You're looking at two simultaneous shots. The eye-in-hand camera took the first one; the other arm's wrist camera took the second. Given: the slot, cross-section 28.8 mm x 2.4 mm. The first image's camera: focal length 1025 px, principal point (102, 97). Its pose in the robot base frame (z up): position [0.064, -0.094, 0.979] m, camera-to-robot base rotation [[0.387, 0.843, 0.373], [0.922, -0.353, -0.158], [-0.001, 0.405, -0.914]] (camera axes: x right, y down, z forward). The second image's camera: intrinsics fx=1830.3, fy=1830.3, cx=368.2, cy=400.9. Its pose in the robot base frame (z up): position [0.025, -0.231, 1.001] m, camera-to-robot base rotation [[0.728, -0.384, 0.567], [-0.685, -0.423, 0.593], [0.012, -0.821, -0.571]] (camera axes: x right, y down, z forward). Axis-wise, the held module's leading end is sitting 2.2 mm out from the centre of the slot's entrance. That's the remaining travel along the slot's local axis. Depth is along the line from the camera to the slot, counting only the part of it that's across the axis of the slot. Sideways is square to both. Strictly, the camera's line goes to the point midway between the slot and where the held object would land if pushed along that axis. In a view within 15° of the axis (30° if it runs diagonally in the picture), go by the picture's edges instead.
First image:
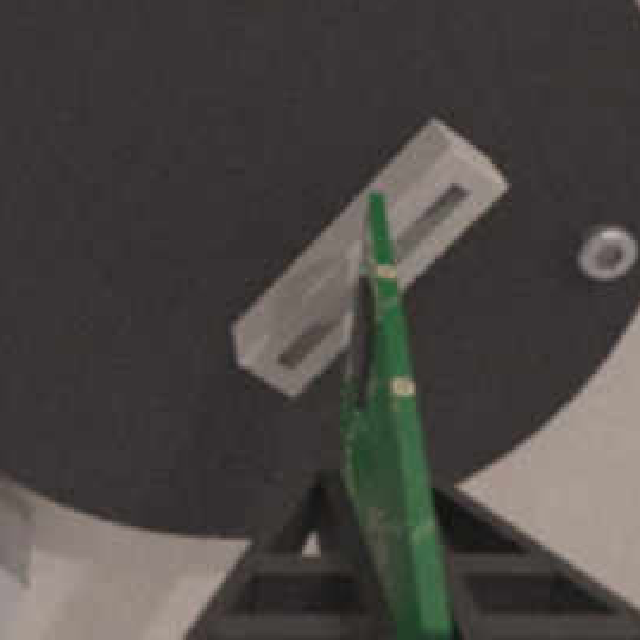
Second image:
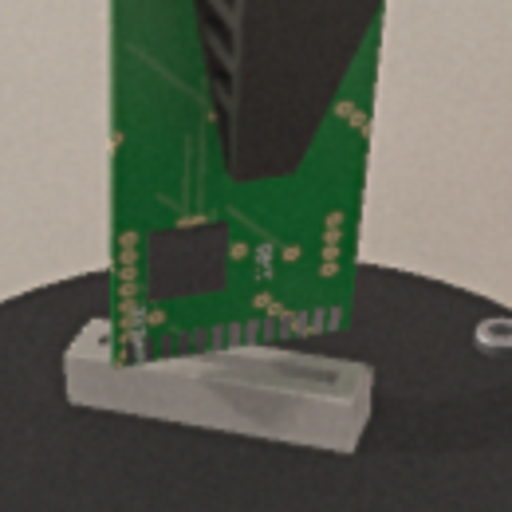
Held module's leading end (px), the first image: (361, 303)
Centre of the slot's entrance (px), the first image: (369, 280)
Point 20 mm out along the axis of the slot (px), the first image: (420, 405)
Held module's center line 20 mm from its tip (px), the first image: (373, 436)
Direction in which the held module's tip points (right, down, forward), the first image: [0.17, -0.42, 0.89]
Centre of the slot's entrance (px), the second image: (217, 357)
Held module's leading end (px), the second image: (231, 345)
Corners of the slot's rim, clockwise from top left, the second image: (104, 332), (340, 372), (334, 384), (96, 343)
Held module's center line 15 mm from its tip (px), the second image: (237, 241)
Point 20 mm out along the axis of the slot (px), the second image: (210, 204)
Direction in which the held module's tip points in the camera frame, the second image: [-0.09, 0.72, 0.68]
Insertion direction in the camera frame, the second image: [-0.01, 0.82, 0.57]
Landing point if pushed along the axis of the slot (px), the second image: (232, 361)
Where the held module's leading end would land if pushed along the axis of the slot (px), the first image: (356, 291)

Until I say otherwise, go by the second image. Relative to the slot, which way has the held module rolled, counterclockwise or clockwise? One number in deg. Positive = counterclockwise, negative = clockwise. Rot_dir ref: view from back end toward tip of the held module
36

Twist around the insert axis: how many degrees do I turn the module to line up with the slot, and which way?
36°, clockwise

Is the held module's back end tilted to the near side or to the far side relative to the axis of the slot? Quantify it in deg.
Near side, 9°

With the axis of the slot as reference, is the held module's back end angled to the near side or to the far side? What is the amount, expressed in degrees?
Near side, 9°

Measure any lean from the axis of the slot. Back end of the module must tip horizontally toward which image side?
Left

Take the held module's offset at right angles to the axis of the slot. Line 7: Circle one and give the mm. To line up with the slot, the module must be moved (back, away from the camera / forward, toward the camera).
Back, away from the camera, 1 mm

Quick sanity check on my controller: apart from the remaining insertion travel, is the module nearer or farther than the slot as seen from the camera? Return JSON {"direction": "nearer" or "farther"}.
{"direction": "nearer"}
